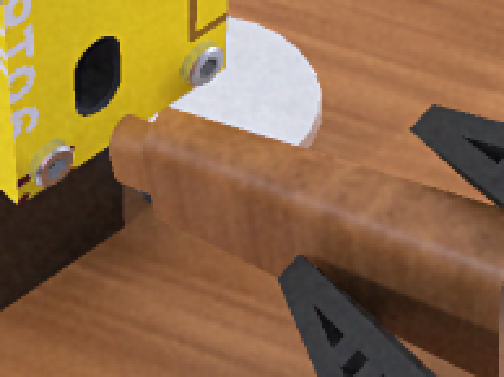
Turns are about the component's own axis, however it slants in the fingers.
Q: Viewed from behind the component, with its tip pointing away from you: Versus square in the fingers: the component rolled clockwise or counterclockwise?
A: Clockwise
